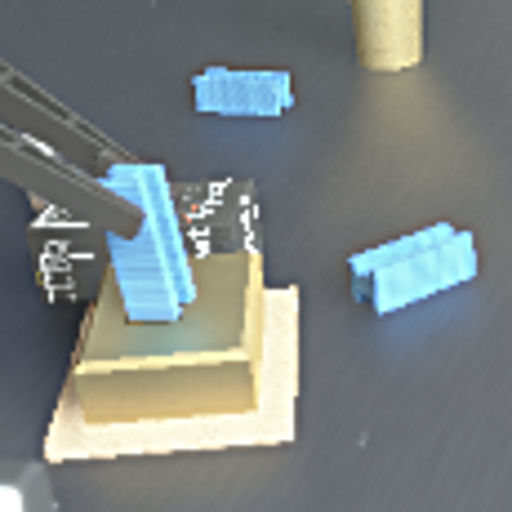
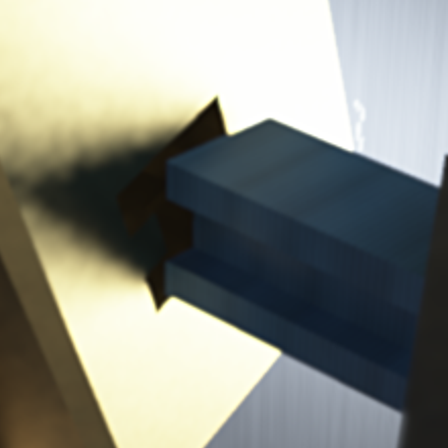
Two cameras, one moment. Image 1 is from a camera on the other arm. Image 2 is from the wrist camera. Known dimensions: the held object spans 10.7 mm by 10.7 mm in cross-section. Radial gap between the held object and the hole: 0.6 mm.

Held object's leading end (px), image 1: [163, 309]
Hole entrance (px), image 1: [155, 310]
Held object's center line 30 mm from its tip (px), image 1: [126, 174]
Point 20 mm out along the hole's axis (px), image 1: [139, 222]
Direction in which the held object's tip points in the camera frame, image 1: [0.15, 0.80, 0.58]
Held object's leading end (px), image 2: [213, 202]
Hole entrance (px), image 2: [187, 204]
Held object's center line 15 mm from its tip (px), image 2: [377, 277]
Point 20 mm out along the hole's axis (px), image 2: [426, 292]
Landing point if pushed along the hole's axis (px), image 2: [205, 199]
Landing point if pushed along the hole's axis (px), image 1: [164, 312]
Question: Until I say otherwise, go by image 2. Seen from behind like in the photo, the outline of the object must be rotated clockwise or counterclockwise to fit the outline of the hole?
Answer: counterclockwise
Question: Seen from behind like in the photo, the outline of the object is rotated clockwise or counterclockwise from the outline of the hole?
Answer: clockwise
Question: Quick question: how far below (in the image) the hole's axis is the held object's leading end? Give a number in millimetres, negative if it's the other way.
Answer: -0.8
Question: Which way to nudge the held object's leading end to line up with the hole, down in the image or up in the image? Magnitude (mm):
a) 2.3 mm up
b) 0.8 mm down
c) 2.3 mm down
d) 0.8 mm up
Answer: b
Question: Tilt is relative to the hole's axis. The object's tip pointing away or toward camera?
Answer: away
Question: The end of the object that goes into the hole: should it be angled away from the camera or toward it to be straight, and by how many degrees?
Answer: Toward the camera, 3°
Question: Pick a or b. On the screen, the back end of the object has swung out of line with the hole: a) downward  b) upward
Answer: a
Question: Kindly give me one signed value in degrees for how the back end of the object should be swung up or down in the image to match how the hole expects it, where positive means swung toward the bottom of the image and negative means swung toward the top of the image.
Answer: -4°
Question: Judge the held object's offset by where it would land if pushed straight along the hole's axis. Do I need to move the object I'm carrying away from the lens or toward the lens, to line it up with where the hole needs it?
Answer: I need to move it toward the lens.
